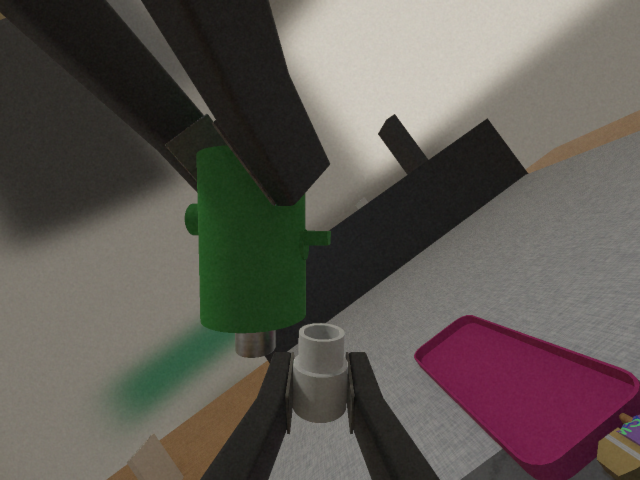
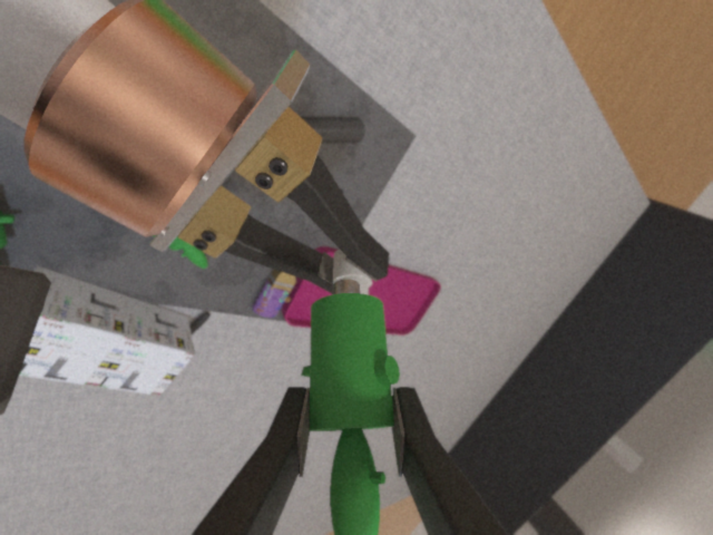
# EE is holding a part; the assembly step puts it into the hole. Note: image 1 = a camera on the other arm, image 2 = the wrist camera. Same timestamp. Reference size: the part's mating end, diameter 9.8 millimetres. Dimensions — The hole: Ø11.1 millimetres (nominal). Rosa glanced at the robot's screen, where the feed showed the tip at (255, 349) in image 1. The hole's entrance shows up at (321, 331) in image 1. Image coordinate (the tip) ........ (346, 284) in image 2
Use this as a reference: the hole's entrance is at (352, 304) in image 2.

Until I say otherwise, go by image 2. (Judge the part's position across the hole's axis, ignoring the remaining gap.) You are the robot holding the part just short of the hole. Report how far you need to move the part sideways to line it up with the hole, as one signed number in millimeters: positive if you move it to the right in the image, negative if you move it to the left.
+2.4 mm
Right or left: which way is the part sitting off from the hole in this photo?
left
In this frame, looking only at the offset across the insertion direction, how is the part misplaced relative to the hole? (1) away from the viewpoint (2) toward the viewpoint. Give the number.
2
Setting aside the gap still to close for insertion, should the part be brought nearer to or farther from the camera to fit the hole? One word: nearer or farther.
farther
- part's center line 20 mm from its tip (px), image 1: (254, 269)
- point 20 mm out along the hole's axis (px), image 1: (324, 268)
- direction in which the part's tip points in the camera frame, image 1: [0.00, 1.00, 0.05]
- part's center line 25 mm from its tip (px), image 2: (349, 354)
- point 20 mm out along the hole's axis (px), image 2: (351, 350)
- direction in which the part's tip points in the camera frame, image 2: [-0.05, -0.88, 0.47]
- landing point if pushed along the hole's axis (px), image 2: (346, 278)
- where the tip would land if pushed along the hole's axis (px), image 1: (255, 359)
